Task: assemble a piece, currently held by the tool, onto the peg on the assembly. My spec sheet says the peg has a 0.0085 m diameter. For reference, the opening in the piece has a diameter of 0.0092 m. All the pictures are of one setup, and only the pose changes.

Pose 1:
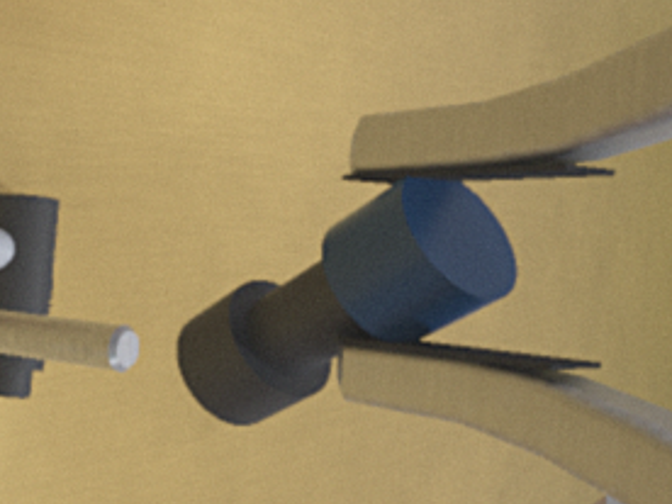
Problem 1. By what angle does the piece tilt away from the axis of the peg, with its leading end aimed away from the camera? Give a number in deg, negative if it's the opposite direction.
18
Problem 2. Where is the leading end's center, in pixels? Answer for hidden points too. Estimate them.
[224, 369]

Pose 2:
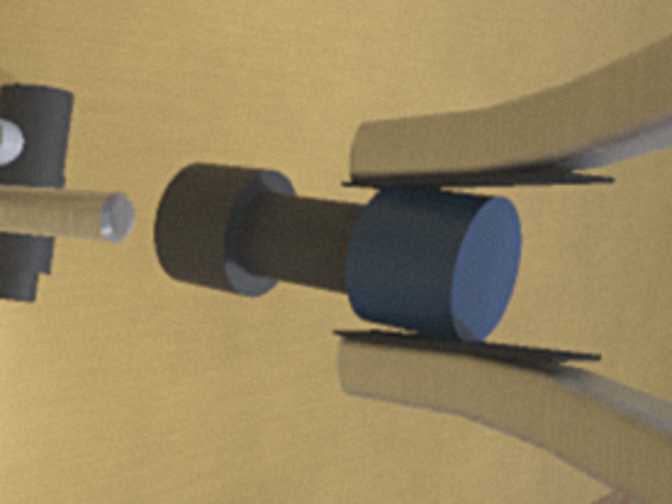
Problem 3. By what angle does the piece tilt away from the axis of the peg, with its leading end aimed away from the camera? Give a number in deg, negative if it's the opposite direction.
0
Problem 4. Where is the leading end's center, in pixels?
[191, 222]

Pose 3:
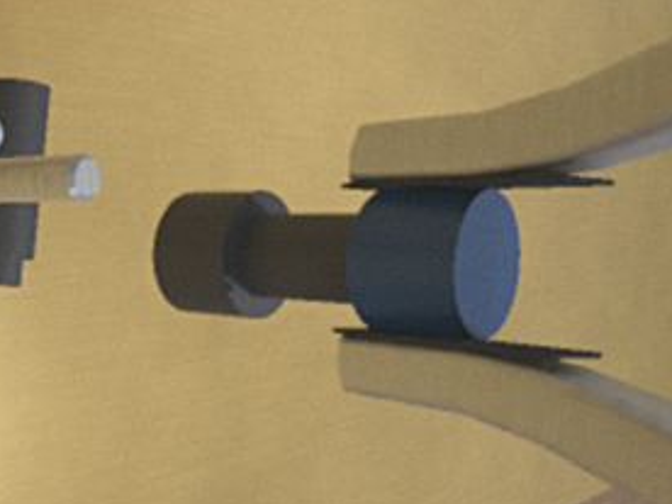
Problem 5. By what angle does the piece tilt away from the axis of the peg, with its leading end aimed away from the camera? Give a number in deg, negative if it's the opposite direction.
0
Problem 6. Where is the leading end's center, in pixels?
[190, 252]

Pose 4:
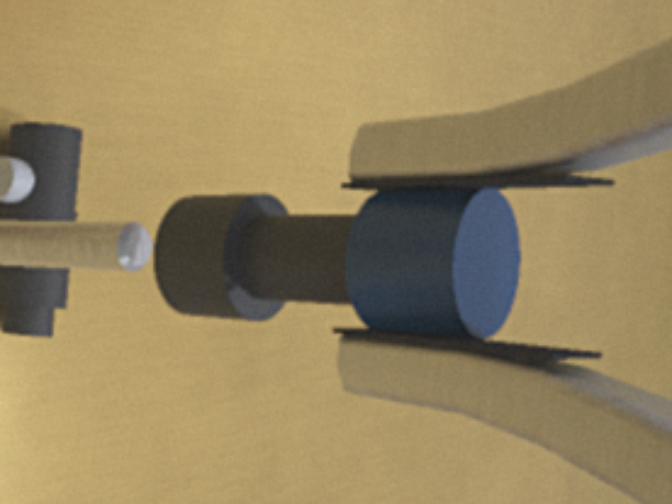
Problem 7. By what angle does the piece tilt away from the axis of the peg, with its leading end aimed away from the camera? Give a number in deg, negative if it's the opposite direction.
0
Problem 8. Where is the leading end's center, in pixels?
[191, 255]

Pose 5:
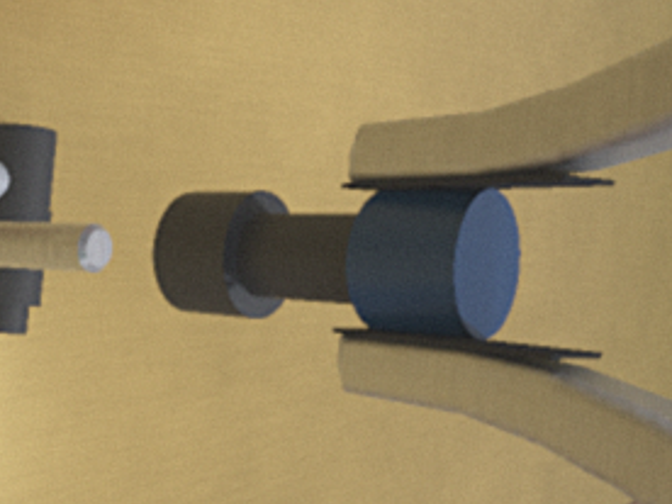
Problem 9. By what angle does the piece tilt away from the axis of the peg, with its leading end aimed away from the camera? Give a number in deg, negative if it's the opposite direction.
0
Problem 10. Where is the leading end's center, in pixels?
[190, 252]

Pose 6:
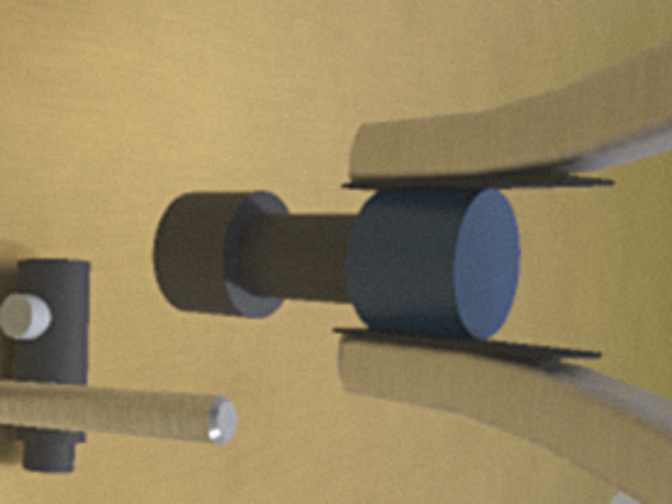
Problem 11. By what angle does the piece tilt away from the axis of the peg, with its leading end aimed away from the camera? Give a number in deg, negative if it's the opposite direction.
6
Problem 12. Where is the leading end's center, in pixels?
[190, 252]

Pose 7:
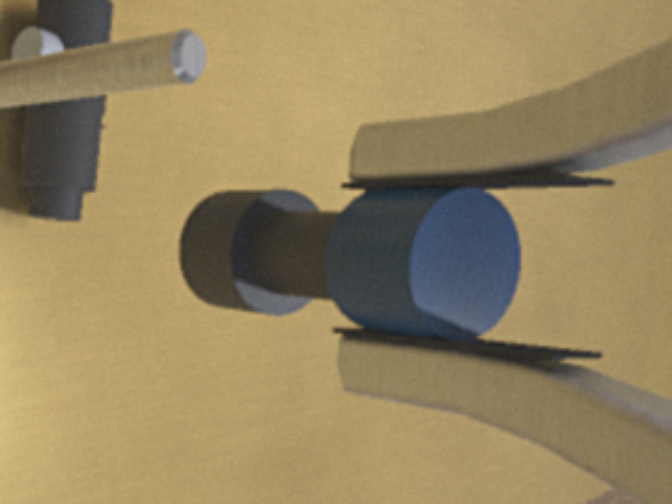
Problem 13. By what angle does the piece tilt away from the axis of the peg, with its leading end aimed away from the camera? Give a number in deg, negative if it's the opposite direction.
16
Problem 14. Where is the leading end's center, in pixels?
[226, 249]

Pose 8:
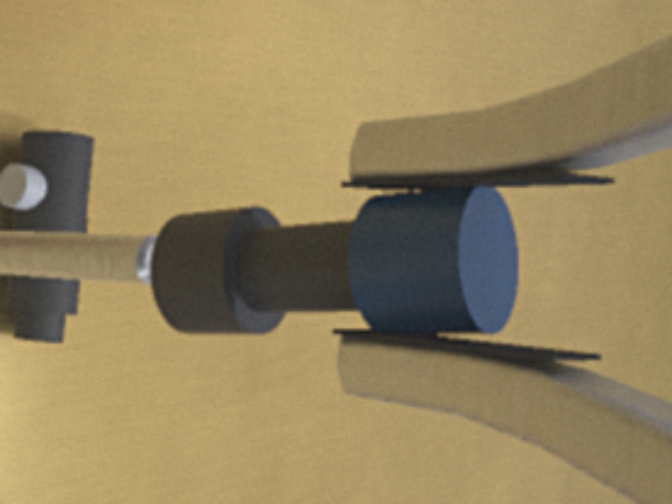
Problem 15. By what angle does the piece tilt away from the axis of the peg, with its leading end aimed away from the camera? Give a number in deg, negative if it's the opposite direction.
-2
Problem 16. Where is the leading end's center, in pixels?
[186, 273]
